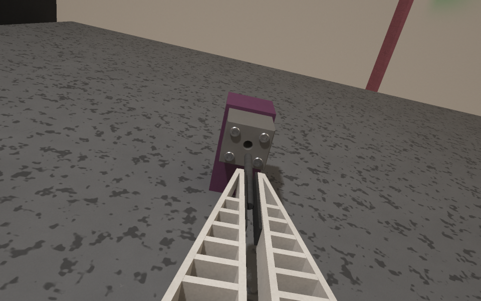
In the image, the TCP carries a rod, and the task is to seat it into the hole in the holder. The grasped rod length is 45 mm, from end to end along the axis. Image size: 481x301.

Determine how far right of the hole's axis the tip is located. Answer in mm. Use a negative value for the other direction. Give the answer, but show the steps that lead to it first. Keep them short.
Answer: Tip at [248, 156], hole at [247, 145]
Gap along the axis ≈ 18.4 mm
Pushed straight in, it lands at [247, 143]
Its miss has a component of 0.1 px left
Scale that way ≈ 1.7 px/mm
Offset = 0.1 / 1.7 = 0.1 mm
Answer: -0.1

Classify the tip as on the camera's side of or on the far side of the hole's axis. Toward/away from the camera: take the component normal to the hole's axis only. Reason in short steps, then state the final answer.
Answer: Tip at [248, 156], hole at [247, 145]
Gap along the axis ≈ 18.4 mm
Pushed straight in, it lands at [247, 143]
Its miss has a component of 2.2 px towards the camera
Scale that way ≈ 1.56 px/mm
Offset = 2.2 / 1.56 = 1.4 mm
Answer: Camera's side

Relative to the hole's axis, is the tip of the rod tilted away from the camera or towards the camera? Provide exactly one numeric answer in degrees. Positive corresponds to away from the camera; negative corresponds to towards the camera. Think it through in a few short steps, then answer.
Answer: If it were straight, the rod would be seen about 25° from end-on
It's seen about 27° from end-on
Its tail end leans 27 - 25 = 2° away from the camera, so its tip points towards the camera
Answer: -2

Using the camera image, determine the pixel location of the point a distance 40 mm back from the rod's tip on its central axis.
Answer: [248, 198]

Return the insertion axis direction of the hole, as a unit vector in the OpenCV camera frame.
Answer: [0.01, -0.41, 0.91]

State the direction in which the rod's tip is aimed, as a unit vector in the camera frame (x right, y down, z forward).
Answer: [0.01, -0.43, 0.90]

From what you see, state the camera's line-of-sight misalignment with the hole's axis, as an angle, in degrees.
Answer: 23 deg
